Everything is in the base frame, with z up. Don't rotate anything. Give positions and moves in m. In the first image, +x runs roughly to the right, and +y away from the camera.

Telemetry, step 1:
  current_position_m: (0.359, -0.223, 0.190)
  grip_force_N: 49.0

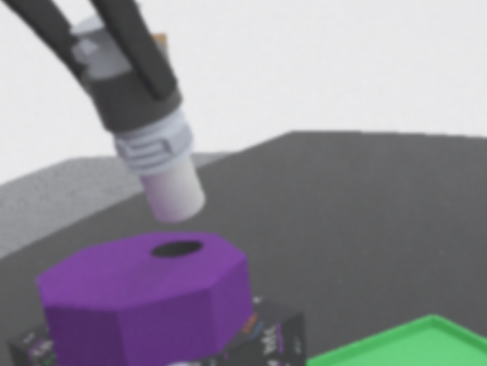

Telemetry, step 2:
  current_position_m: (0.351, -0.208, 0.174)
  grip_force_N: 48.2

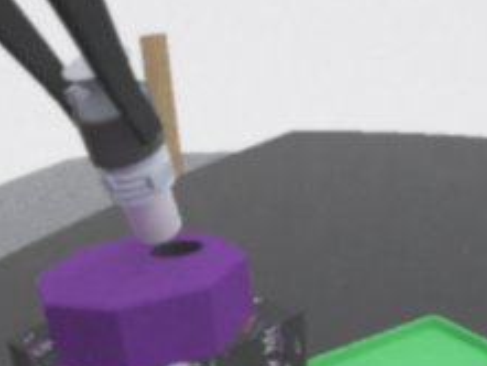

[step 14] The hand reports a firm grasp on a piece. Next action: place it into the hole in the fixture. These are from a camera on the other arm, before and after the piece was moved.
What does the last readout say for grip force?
48.2 N

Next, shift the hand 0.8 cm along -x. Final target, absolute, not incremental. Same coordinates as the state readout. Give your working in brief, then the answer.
Now at (0.351, -0.208, 0.174)
Move by (-0.008, 0.000, 0.000)
x: 0.351 - 0.008 = 0.343
y: -0.208 + 0.000 = -0.208
z: 0.174 + 0.000 = 0.174
Answer: (0.343, -0.208, 0.174)
